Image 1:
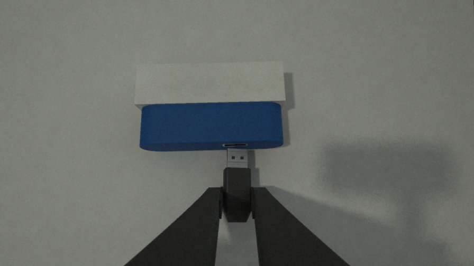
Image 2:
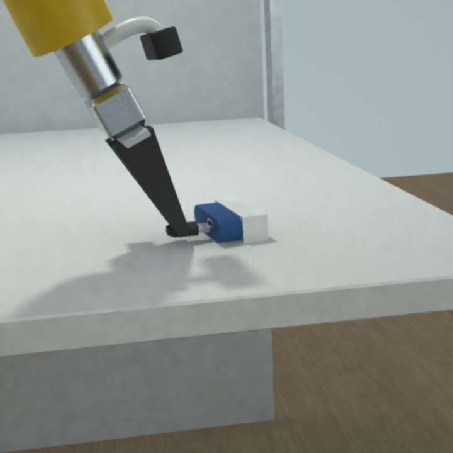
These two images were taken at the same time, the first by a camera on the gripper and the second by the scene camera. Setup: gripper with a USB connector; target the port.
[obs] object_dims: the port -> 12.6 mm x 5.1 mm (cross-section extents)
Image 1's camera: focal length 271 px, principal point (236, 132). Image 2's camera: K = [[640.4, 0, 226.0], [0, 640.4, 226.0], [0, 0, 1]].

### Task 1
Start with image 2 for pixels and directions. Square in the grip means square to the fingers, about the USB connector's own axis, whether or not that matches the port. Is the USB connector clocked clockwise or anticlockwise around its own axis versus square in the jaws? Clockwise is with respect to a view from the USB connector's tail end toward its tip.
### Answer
Clockwise

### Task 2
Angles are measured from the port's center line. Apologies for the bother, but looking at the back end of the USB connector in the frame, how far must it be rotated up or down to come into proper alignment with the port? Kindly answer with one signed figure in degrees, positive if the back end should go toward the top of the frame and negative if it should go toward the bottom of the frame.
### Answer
-3°

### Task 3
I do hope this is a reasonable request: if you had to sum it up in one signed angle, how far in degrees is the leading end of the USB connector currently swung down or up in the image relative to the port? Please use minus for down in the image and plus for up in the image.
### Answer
-3°

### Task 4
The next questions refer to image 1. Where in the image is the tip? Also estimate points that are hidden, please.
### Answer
(236, 149)

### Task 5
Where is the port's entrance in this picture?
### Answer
(235, 145)

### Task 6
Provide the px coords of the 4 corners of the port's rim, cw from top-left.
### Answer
(224, 144), (245, 143), (245, 145), (224, 146)

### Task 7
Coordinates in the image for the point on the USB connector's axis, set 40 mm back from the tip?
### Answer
(236, 218)

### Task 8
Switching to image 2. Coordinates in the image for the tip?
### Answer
(208, 227)

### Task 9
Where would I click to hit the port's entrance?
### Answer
(210, 223)

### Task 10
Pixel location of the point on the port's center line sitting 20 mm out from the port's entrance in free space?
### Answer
(190, 226)

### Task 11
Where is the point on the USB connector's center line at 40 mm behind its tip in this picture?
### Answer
(168, 230)

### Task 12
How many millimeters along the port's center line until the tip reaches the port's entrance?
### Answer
1.9 mm

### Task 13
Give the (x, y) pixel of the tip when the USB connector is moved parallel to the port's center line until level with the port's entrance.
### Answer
(210, 227)

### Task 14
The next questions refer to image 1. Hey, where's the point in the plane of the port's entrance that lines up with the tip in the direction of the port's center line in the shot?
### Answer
(236, 146)
